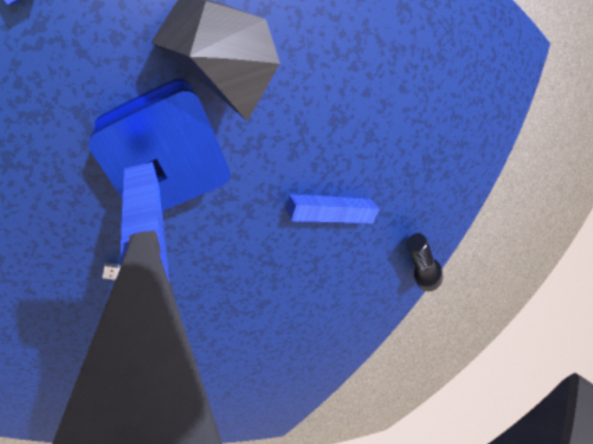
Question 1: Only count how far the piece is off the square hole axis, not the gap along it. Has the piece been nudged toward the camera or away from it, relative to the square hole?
Toward it

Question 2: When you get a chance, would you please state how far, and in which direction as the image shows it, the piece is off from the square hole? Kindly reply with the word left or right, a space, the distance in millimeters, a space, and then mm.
left 4.4 mm

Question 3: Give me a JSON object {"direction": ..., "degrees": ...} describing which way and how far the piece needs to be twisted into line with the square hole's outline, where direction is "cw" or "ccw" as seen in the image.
{"direction": "ccw", "degrees": 13}

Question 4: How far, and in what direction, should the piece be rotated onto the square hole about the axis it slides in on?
13 degrees counterclockwise
